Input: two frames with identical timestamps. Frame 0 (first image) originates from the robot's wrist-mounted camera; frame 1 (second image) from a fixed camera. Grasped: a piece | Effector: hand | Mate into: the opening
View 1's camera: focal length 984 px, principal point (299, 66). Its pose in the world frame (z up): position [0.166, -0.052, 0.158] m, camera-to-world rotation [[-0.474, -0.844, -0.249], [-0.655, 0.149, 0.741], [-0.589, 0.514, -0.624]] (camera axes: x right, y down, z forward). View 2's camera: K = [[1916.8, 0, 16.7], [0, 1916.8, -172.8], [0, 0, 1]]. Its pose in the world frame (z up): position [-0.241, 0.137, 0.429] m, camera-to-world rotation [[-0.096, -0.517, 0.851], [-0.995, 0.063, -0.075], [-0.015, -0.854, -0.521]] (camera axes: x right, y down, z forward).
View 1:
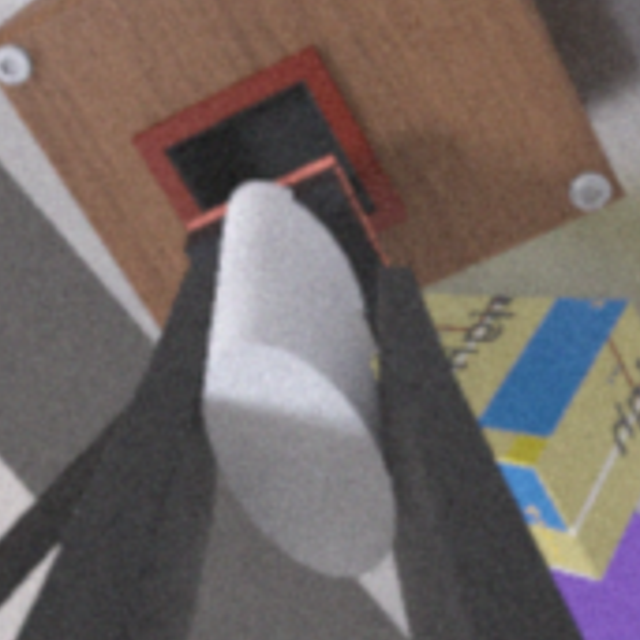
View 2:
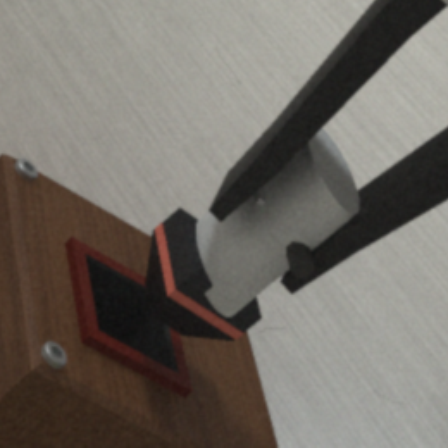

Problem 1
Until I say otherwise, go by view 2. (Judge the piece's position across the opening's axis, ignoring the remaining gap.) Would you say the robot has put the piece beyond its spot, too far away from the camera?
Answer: No
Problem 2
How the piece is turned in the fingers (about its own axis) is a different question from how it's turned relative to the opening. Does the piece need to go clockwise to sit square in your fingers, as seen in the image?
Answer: Yes
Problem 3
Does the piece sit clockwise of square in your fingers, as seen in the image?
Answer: No
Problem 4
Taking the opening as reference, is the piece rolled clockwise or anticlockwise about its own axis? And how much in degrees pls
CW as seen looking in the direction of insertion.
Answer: 2° clockwise
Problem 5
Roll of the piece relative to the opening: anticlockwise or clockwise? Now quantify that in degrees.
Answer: 2° clockwise
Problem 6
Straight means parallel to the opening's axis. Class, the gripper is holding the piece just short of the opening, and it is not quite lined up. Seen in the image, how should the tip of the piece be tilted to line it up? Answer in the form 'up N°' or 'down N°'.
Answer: down 2°
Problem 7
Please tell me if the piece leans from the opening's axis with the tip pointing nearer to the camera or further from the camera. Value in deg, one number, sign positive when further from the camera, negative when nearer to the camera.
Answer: -1
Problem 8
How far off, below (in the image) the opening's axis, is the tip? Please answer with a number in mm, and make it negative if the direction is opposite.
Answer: 5
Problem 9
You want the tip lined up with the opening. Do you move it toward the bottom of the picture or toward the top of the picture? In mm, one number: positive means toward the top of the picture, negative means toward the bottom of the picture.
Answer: 5
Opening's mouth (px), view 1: (270, 180)
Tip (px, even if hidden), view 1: (294, 222)
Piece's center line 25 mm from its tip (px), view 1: (296, 300)
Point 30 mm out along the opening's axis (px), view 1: (260, 265)
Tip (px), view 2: (163, 309)
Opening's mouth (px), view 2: (131, 312)
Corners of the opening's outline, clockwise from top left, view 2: (87, 256), (160, 297), (176, 370), (100, 329)
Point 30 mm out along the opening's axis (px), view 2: (209, 240)
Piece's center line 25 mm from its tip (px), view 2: (233, 251)
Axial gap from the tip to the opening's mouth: 9 mm
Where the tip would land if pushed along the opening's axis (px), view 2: (140, 330)
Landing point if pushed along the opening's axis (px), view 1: (295, 199)
